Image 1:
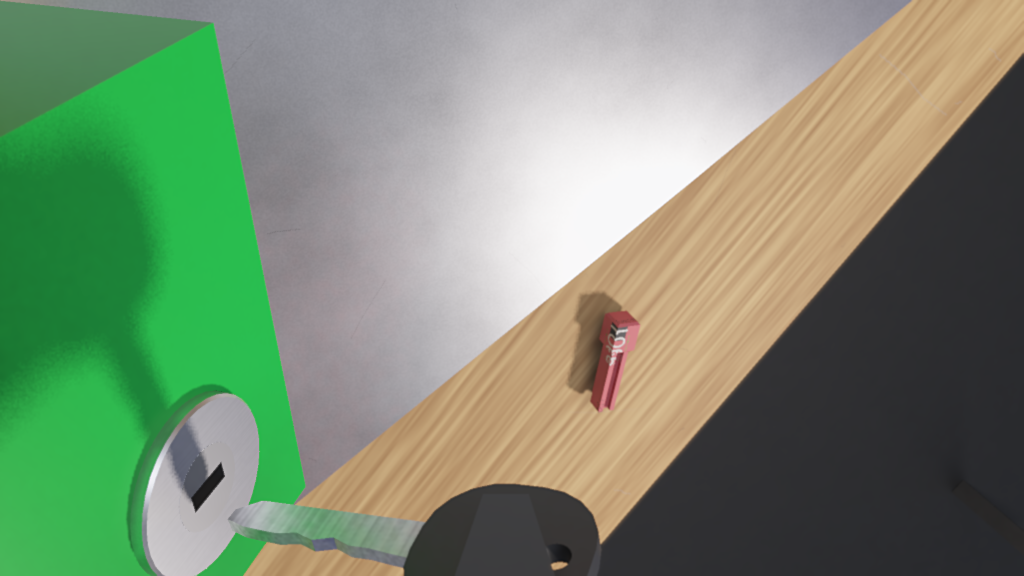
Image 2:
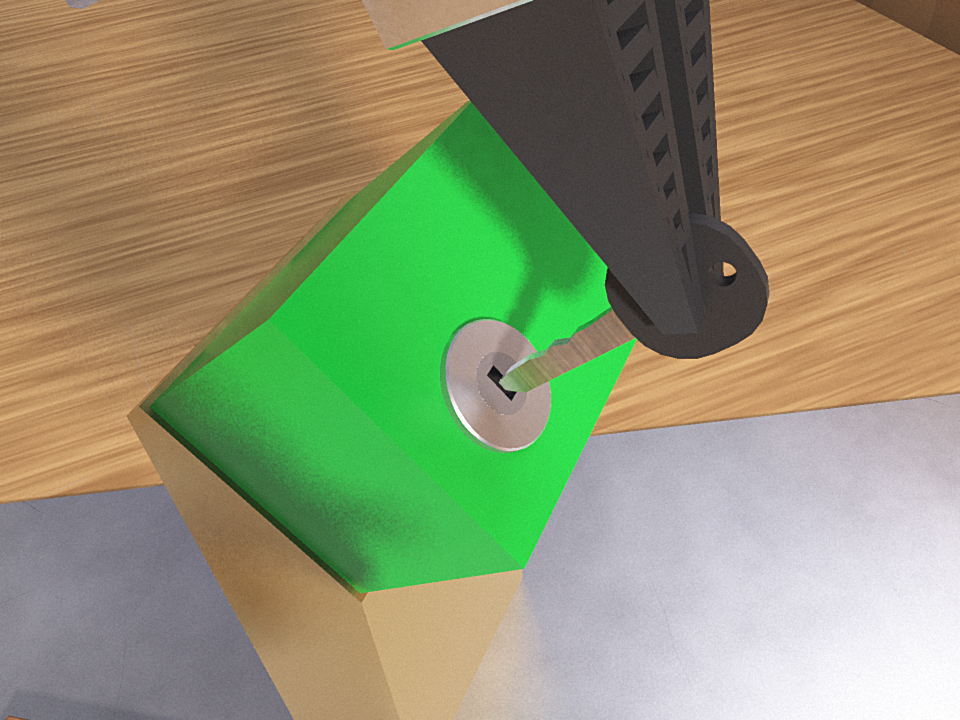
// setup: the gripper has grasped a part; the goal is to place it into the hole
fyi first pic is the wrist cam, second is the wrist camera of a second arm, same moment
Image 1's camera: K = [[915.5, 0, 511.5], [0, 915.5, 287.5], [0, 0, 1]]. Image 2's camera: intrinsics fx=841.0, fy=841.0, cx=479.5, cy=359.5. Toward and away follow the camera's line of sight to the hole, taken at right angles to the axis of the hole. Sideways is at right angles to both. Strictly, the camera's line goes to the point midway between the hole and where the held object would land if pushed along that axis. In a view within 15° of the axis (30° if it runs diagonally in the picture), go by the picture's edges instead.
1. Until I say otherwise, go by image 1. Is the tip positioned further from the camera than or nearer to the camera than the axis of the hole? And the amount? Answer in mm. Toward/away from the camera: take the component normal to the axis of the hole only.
2 mm further
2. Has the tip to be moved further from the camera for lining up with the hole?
No
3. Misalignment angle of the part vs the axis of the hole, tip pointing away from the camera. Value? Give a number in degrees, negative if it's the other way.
+7
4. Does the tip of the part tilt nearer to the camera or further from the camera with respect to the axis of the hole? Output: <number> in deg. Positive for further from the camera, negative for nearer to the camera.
+7
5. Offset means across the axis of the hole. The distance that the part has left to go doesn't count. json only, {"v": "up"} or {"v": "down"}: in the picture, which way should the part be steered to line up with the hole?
{"v": "up"}
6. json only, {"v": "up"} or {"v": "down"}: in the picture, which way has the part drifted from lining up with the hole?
{"v": "down"}
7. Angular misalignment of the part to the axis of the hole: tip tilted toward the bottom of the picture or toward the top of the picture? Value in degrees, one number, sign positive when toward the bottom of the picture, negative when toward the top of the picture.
+6
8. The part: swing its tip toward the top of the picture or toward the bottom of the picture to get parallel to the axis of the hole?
Up
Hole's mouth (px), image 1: [208, 486]
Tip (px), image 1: [233, 519]
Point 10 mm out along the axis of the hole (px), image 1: [273, 503]
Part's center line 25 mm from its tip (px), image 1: [399, 543]
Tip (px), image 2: [504, 382]
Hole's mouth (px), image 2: [502, 383]
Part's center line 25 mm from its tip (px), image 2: [613, 326]
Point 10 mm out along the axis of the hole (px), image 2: [538, 368]
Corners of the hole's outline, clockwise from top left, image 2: [493, 364], [517, 390], [511, 401], [486, 375]
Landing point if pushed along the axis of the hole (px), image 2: [489, 389]
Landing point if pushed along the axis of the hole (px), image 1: [206, 512]
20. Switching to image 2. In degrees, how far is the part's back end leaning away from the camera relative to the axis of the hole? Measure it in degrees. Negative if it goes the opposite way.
+8
